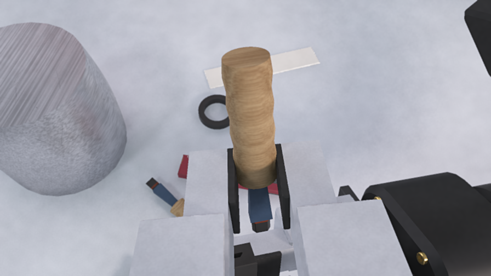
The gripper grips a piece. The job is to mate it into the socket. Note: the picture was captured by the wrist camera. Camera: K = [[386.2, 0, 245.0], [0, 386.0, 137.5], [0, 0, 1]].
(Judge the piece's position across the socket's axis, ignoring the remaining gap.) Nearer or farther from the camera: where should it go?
nearer
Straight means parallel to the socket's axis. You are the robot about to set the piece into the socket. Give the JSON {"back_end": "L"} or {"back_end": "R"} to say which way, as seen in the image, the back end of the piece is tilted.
{"back_end": "L"}
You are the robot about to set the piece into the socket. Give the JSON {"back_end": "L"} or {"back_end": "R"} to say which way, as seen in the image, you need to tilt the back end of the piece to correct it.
{"back_end": "R"}
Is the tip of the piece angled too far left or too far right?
Too far right
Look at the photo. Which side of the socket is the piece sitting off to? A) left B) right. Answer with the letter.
B
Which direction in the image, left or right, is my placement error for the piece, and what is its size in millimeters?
Right, 11.0 mm
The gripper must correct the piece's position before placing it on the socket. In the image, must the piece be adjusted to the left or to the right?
To the left
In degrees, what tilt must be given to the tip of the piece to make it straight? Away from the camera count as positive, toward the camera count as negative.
-6°
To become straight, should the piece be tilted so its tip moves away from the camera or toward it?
It should be tilted so its tip moves toward the camera.
